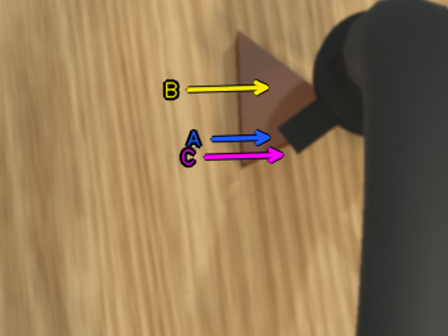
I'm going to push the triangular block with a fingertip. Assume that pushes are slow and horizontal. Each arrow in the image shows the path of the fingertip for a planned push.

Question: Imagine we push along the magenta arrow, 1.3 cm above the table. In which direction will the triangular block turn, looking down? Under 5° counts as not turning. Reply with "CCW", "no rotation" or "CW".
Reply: CCW
